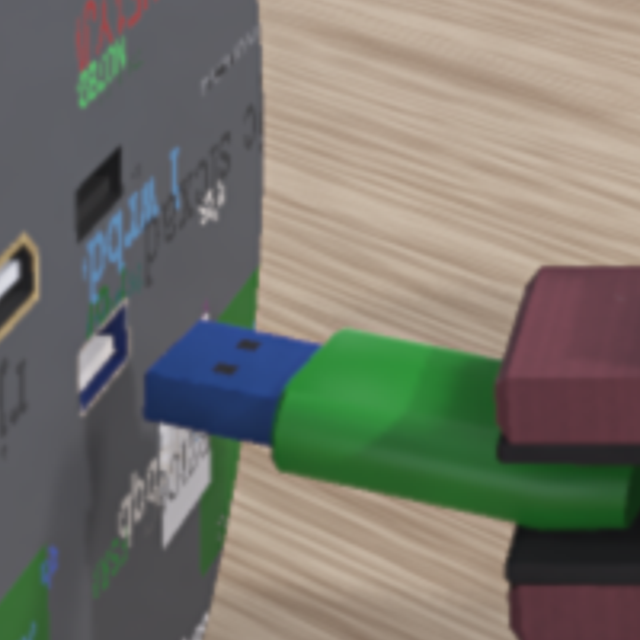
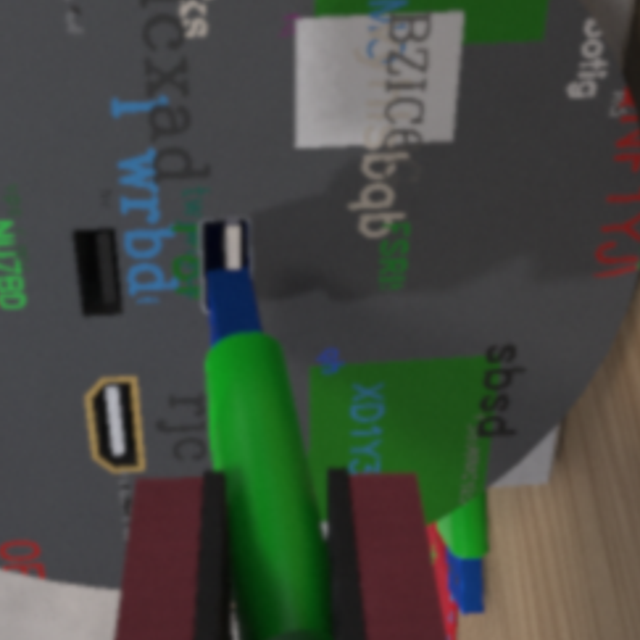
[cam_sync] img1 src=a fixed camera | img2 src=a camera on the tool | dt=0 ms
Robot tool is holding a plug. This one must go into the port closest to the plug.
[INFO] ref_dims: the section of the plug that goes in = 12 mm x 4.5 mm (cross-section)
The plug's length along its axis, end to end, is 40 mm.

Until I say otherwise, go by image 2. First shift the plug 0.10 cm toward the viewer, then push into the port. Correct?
No. Swing the plug's tail end 4 degrees to the left and 5 degrees toward the viewer, pivoting on its tip. Then make that move, and slide it straight in.
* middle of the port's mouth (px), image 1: (103, 356)
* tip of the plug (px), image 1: (170, 368)
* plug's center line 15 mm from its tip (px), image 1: (342, 404)
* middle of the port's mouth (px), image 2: (226, 266)
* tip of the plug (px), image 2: (229, 308)
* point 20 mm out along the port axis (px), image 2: (235, 394)
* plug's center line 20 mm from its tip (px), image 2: (257, 462)
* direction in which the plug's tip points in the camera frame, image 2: [-0.15, -0.57, 0.81]
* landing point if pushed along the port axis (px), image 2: (227, 273)
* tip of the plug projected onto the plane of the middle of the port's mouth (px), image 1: (100, 361)
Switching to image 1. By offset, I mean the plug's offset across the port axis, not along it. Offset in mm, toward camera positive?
0.9 mm
